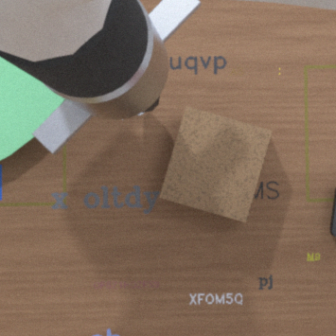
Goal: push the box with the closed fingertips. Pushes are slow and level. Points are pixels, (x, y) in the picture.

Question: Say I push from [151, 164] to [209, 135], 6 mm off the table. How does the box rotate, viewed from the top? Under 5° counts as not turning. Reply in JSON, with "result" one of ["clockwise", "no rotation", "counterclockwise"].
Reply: {"result": "clockwise"}
